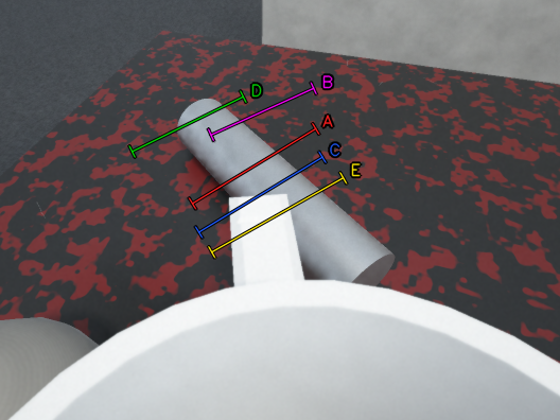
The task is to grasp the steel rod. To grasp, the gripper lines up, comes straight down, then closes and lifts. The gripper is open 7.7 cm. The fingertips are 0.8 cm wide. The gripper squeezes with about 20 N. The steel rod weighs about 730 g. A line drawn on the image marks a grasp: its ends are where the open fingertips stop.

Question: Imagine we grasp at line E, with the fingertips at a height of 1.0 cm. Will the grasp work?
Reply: Yes
